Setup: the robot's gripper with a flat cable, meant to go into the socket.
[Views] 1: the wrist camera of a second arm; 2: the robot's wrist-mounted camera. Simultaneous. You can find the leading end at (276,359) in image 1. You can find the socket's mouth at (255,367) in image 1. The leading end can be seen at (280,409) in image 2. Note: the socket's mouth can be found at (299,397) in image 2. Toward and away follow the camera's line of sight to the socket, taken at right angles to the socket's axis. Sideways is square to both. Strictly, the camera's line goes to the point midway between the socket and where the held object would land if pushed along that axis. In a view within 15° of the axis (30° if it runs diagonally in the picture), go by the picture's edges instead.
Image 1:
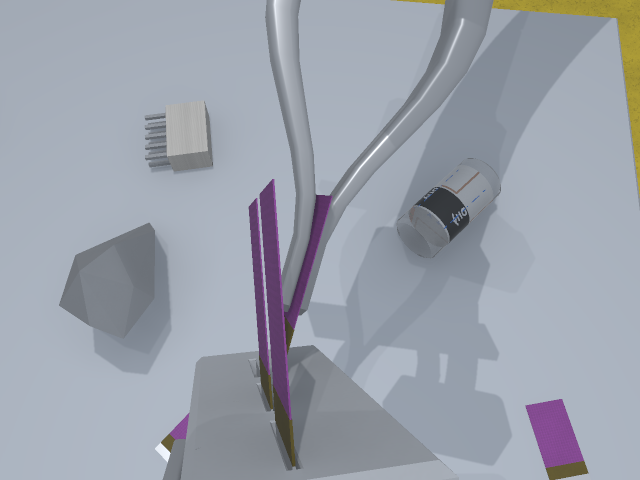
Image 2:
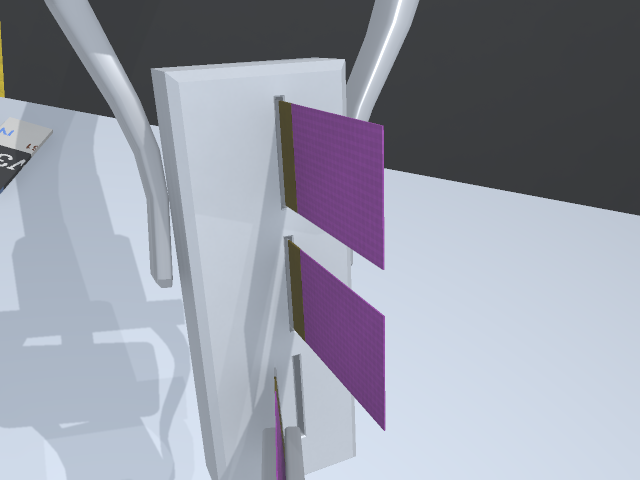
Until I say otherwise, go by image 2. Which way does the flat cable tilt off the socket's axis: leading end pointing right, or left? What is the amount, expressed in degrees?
right, 15°

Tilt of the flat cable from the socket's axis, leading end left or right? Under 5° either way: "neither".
right

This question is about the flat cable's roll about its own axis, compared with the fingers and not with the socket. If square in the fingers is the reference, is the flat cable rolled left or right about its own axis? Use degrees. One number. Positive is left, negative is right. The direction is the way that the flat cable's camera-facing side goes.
4

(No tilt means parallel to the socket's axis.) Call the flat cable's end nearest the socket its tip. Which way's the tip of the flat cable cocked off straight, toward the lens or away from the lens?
Away

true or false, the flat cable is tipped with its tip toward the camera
false
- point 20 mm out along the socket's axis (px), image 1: (249,283)
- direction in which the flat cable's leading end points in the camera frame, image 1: [-0.28, 0.96, 0.03]
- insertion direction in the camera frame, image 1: [0.07, 1.00, -0.01]
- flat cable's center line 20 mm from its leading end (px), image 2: (281,467)
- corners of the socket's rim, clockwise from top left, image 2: (292,357), (299,355), (305,435), (298,438)
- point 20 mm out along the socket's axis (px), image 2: (339,453)
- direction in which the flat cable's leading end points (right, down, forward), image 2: [-0.08, -0.24, 0.97]
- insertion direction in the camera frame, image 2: [-0.42, -0.30, 0.86]
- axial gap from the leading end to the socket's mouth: 1.3 mm
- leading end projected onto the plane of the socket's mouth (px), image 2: (277,406)
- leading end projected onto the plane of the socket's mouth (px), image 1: (276,364)

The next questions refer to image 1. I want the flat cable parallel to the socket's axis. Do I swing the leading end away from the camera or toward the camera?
toward
